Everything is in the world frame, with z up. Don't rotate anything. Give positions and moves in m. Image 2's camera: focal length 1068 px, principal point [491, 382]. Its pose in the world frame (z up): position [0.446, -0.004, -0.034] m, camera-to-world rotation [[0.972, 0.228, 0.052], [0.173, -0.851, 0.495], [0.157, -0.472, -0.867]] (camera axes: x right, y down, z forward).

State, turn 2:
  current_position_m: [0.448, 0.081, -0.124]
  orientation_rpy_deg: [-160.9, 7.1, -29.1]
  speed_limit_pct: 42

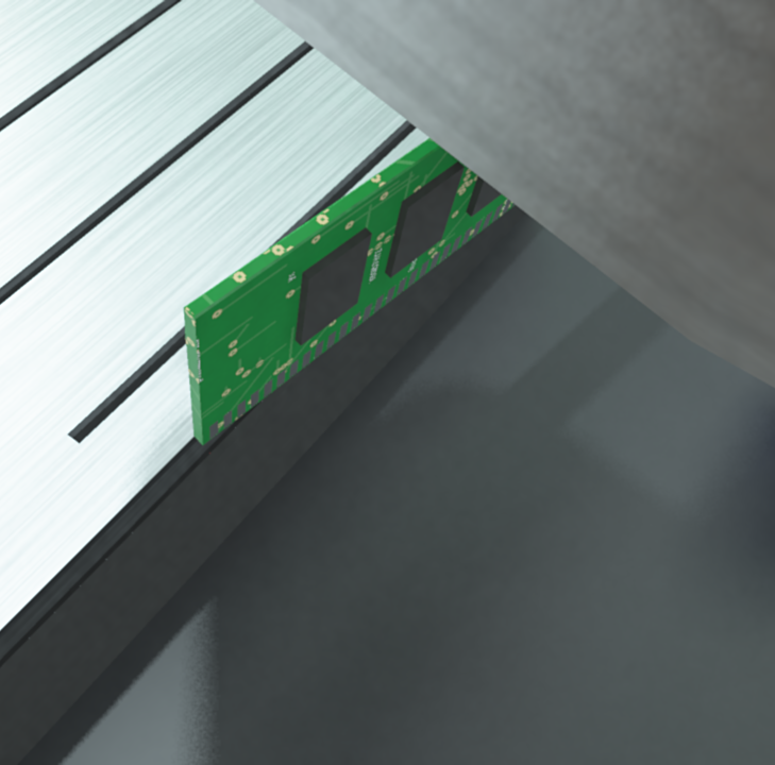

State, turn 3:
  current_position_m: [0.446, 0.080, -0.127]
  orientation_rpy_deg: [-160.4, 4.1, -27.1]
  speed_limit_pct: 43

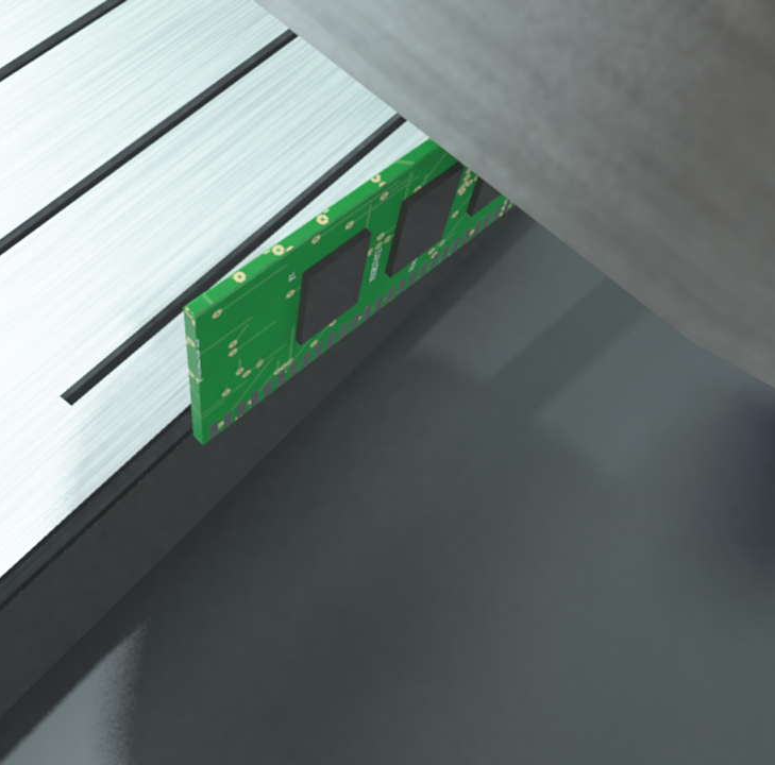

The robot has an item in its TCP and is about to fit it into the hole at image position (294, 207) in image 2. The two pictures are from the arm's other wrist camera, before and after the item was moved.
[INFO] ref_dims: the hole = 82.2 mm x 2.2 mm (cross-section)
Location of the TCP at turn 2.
[0.448, 0.081, -0.124]
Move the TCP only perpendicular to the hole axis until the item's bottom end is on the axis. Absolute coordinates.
[0.424, 0.087, -0.127]
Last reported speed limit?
43%
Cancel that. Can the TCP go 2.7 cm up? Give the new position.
[0.446, 0.080, -0.100]
